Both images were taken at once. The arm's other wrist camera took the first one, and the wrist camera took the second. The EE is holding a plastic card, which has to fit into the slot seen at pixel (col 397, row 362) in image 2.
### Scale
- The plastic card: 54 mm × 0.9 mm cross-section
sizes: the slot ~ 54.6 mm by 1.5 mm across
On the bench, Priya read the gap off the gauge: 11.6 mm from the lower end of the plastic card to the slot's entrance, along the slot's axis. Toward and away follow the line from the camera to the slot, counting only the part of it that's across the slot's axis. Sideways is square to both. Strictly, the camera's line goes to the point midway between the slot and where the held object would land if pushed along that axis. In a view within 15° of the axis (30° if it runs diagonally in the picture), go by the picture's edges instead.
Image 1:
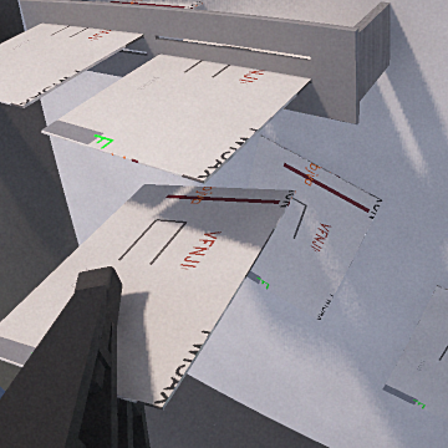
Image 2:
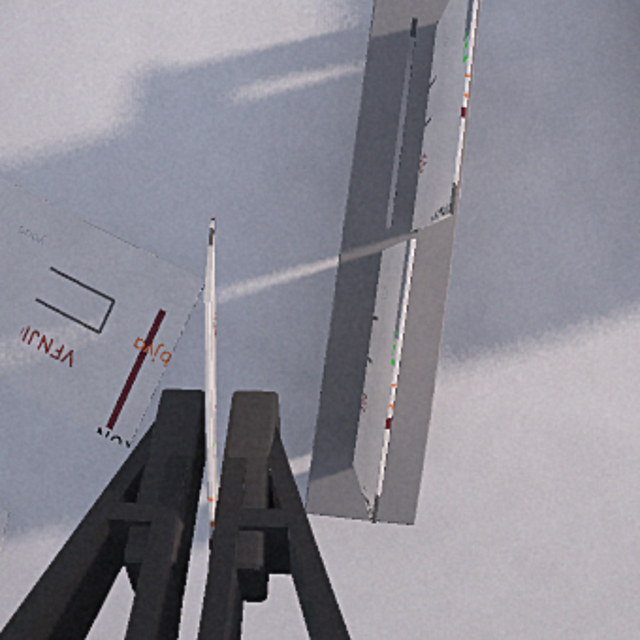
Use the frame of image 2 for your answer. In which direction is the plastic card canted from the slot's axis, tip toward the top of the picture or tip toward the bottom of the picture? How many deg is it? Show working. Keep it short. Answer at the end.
Tip at (213, 331)
50 mm back along its center line: (211, 405)
If it were straight, that would be at (183, 346)
The difference has a component of 59.4 px toward the bottom of the picture
At about 5.73 px/mm, that's 59.4 / 5.73 = 10.4 mm
Its back end leans asin(10.4 / 50) = 12° that way, so its tip points toward the top of the picture
Answer: 12° up
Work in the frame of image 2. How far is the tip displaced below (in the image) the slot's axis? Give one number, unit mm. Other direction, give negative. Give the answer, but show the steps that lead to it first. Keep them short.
Tip at (213, 331), slot at (397, 362)
Gap along the axis ≈ 11.6 mm
Pushed straight in, it lands at (218, 328)
Its miss has a component of 34.0 px toward the top of the picture
Scale that way ≈ 4.08 px/mm
Offset = 34.0 / 4.08 = 8.3 mm
Answer: -8.3
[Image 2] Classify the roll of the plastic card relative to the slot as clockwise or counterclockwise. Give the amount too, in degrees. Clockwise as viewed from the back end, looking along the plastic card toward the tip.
8° counterclockwise
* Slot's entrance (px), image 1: (226, 46)
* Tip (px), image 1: (215, 188)
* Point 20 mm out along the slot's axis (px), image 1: (186, 74)
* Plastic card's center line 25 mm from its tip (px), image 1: (181, 229)
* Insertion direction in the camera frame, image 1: [0.58, -0.50, 0.64]
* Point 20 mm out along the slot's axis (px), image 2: (407, 370)
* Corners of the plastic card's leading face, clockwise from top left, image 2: (211, 220), (215, 220), (216, 434), (212, 434)
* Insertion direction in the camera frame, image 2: [-0.05, 0.11, 0.99]
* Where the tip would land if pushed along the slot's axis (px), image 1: (235, 169)
